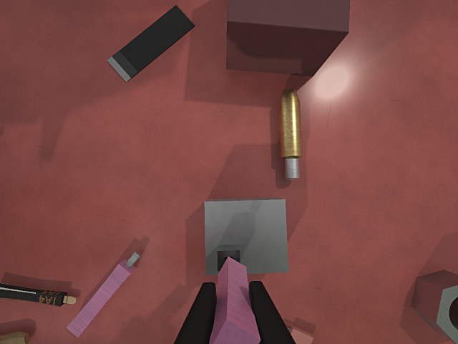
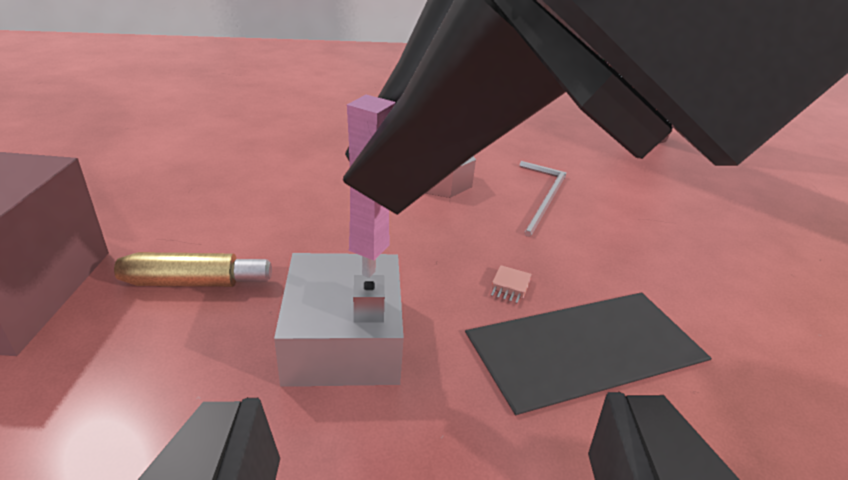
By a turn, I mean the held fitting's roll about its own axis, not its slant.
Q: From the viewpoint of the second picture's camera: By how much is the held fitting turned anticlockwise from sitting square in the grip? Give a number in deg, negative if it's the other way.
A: -31.6
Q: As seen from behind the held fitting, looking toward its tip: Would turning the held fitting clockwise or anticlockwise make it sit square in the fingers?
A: anticlockwise
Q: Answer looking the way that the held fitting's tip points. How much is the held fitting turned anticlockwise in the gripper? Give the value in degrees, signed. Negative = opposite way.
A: -31.6
